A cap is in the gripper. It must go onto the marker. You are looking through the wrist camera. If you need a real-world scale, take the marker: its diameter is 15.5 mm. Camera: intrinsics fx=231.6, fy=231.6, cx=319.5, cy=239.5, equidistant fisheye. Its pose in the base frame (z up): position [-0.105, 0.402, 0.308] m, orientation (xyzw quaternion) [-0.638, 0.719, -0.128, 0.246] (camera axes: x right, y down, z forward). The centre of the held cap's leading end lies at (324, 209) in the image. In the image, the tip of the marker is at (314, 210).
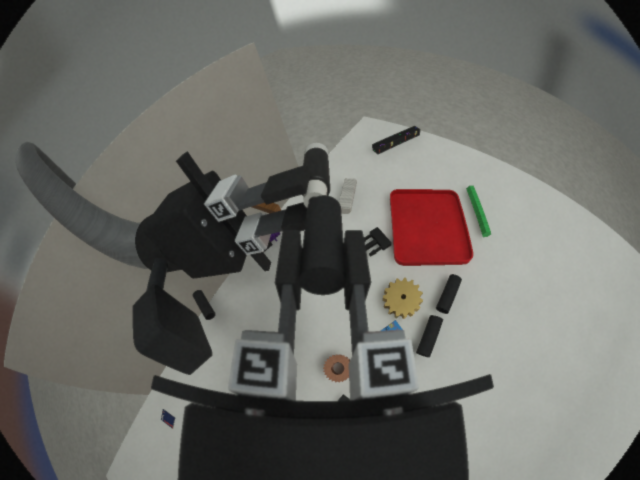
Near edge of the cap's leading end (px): (324, 194)
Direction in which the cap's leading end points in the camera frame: [0.03, -0.68, 0.73]
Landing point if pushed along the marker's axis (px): (324, 206)

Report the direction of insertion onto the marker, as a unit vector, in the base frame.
[0.97, -0.02, -0.23]
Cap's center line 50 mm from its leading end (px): (322, 279)
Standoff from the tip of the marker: 2.3 mm

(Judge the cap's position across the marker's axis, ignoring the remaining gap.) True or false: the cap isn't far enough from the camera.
True

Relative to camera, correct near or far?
Far

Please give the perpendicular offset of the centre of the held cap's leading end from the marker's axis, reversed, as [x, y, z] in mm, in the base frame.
[-0.2, 6.0, -1.5]

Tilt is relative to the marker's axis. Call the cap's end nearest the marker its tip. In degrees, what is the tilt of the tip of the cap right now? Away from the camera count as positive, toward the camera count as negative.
+3°

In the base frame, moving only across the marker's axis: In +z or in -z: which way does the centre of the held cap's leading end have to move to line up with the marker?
-z

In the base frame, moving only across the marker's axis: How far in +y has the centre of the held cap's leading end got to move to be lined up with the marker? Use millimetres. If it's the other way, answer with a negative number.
6.0

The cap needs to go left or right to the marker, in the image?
Left
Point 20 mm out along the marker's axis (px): (313, 234)

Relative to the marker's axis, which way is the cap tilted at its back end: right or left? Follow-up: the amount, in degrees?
Left, 2°
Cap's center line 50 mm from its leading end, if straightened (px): (325, 283)
